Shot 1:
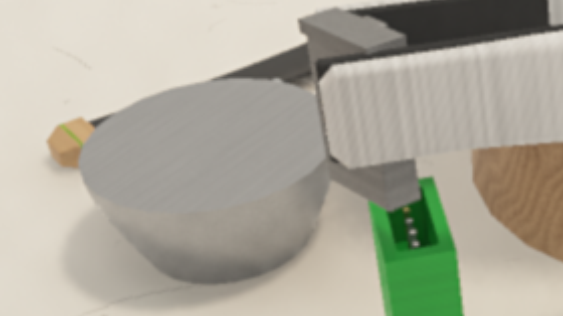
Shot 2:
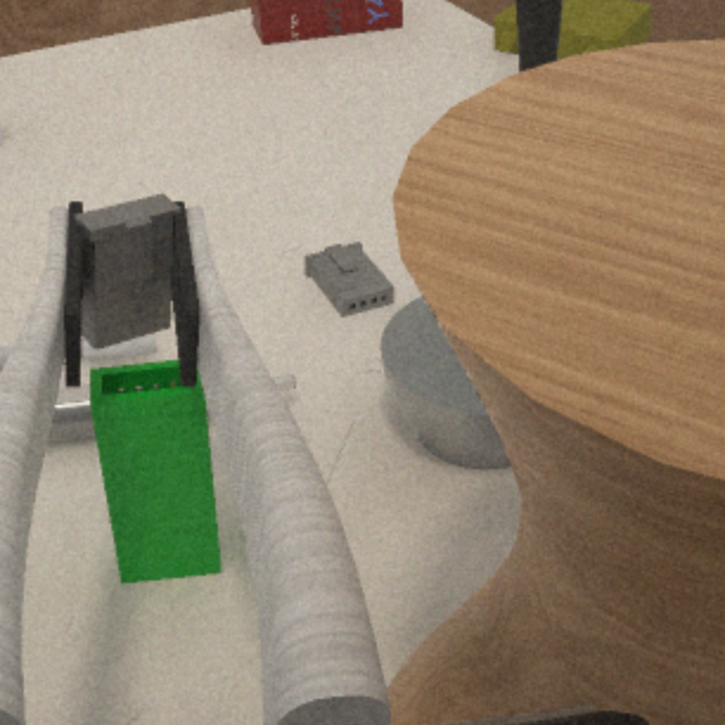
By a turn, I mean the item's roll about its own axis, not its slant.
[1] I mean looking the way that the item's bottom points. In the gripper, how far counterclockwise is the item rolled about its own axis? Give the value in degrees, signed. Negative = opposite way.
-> 27
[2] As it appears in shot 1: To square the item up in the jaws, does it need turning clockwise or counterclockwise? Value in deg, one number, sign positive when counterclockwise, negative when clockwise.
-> -27
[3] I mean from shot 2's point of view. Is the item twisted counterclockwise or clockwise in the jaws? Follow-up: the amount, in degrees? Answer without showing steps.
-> Counterclockwise, 27°
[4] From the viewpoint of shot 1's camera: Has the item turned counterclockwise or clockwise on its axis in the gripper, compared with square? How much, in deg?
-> Counterclockwise, 27°
